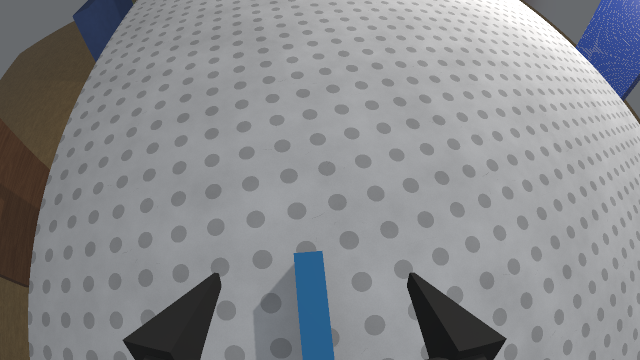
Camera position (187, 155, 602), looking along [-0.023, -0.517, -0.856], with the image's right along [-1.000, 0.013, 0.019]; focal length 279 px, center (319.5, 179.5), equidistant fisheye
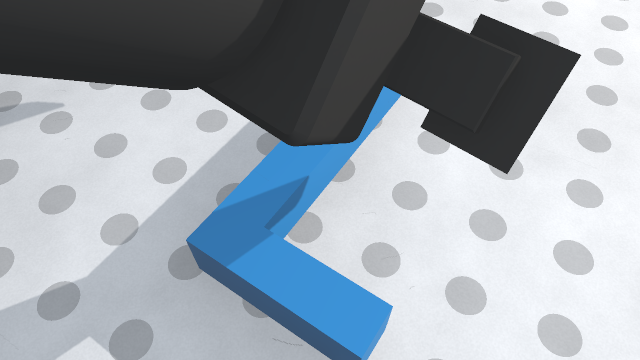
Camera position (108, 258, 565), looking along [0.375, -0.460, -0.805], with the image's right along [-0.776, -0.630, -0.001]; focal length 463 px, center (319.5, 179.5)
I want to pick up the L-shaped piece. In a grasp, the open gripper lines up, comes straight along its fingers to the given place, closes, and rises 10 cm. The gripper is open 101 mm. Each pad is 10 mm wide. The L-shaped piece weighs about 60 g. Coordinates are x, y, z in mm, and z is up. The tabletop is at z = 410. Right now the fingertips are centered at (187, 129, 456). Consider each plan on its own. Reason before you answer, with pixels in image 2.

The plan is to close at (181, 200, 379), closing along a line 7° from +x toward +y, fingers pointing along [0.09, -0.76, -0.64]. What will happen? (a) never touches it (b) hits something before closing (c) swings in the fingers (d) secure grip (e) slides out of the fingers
Open fingertips: (186, 213) and (375, 326)
Their height above the table: -31 mm
Way in: a finger hits the table at (88, 253).
Answer: b

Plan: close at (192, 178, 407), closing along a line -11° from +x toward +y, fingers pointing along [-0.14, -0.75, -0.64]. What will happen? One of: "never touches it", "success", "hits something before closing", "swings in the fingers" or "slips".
Open fingertips: (217, 117) and (366, 266)
Their height above the table: -3 mm
Way in: a finger hits the L-shaped piece at (286, 302).
Answer: hits something before closing

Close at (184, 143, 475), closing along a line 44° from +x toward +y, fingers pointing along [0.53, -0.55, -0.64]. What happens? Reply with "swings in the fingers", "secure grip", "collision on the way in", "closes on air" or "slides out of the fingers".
Open fingertips: (207, 18) and (508, 1)
Their height above the table: 65 mm
Way in: clear.
Between the pads: nothing. They close 52 mm to the side of it.
Answer: closes on air

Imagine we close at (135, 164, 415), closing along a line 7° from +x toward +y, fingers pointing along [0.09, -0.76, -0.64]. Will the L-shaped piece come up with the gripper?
Open fingertips: (308, 167) and (556, 292)
Their height above the table: 5 mm
Way in: a finger hits the L-shaped piece at (266, 190).
Answer: No

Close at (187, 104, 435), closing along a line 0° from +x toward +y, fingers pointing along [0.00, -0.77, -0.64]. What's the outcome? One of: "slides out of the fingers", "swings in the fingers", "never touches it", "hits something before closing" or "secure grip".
Open fingertips: (311, 4) and (505, 97)
Their height above the table: 25 mm
Way in: clear.
Between the pads: nothing. They close 1 mm to the side of it.
Answer: never touches it
